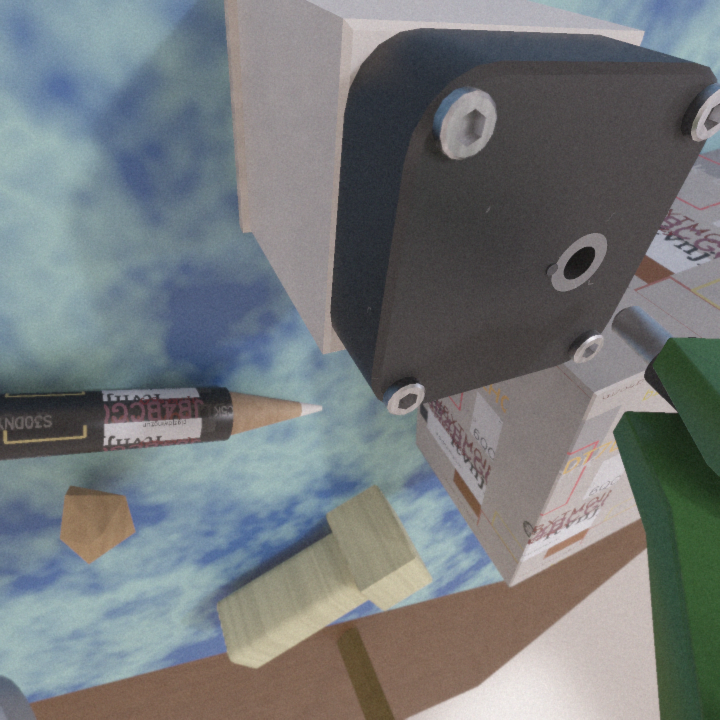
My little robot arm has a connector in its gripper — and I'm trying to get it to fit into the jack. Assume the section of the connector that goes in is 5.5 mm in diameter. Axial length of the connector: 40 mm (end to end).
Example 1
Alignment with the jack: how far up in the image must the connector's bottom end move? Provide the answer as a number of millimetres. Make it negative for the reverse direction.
+2.4

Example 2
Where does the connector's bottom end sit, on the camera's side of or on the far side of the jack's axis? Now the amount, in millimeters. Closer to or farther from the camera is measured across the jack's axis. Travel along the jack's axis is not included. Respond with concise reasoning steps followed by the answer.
Tip at [623, 316], jack at [579, 263]
Gap along the axis ≈ 6.3 mm
Pushed straight in, it lands at [595, 295]
Its miss has a component of 34.0 px away from the camera
Scale that way ≈ 3.2 px/mm
Offset = 34.0 / 3.2 = 10.6 mm
Answer: Far side, 10.6 mm

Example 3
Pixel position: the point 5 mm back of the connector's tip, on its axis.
[644, 335]

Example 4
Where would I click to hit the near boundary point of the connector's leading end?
[618, 312]

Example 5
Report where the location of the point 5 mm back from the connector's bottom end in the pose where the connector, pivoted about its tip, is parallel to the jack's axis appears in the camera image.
[647, 334]
